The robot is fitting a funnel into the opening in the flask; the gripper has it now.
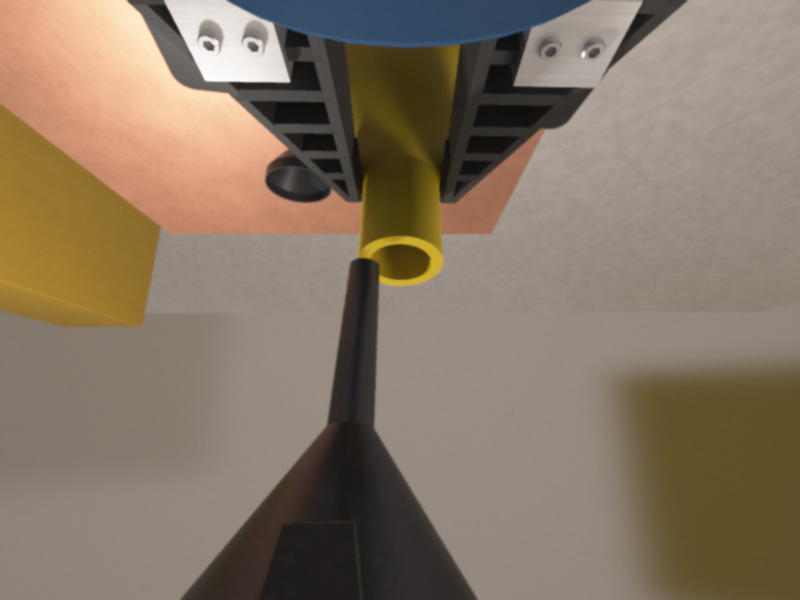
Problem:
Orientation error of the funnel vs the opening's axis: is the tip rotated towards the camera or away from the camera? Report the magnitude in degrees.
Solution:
away, 1.1 degrees

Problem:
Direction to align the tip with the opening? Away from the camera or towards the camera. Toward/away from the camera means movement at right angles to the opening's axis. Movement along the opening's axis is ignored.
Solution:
away

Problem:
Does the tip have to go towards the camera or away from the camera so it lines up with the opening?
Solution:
away

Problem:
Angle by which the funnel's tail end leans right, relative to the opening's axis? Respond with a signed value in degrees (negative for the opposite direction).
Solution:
-1.0

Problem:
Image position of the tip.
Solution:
(364, 266)

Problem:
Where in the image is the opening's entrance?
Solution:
(400, 263)

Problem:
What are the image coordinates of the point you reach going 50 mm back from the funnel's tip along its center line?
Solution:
(348, 454)

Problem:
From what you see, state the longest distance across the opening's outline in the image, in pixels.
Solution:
62 px

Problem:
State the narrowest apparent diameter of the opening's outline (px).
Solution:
36 px

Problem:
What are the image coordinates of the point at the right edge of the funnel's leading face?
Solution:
(379, 267)

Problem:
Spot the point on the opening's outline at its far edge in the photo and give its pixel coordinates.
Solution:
(398, 280)

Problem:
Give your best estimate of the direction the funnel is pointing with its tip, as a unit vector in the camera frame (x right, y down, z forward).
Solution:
[0.02, -0.86, 0.51]

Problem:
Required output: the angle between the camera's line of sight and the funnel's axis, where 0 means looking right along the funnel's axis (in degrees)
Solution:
54.5 degrees

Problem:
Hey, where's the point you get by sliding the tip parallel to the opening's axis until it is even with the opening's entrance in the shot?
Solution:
(365, 255)
